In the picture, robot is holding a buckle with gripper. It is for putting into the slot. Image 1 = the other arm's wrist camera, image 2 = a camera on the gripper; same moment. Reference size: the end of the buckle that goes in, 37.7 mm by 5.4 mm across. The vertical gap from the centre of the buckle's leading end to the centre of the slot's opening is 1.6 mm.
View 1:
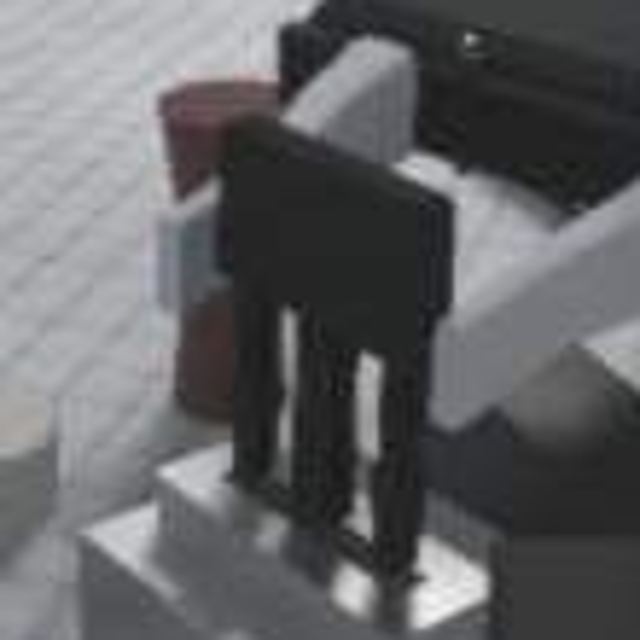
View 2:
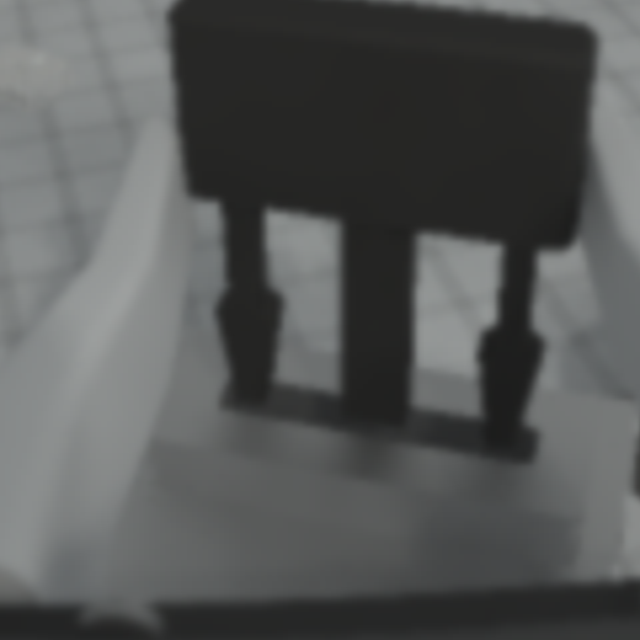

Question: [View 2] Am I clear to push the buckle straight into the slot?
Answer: Yes. It's lined up and straight, so guide it straight in.

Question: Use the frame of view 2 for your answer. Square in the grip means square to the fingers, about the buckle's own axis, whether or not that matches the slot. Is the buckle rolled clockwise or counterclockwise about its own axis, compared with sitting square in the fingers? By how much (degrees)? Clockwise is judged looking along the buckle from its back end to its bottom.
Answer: clockwise, 15.3°

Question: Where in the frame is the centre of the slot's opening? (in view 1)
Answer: x=320, y=525

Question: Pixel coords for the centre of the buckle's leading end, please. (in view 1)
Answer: x=322, y=514

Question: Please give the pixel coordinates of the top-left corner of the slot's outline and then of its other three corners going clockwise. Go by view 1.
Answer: x=217, y=475, x=252, y=462, x=434, y=580, x=398, y=597

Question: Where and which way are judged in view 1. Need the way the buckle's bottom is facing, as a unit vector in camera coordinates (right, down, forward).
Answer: [-0.01, 0.98, 0.21]

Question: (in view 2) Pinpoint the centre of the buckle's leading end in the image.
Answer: x=377, y=410

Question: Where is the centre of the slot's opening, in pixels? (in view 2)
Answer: x=377, y=419

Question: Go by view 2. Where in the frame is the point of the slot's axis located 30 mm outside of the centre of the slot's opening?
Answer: x=381, y=217

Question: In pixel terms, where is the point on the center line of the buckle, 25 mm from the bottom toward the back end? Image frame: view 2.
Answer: x=378, y=243

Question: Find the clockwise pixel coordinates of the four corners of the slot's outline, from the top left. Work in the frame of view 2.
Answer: x=231, y=372, x=542, y=427, x=534, y=466, x=214, y=407

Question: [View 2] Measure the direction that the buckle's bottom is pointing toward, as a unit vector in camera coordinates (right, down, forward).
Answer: [0.03, 0.82, 0.57]

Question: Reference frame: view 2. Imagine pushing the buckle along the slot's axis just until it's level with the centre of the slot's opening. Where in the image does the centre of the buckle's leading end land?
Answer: x=376, y=420

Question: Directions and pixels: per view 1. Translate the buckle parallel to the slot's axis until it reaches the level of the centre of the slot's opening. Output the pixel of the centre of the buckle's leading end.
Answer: x=321, y=525
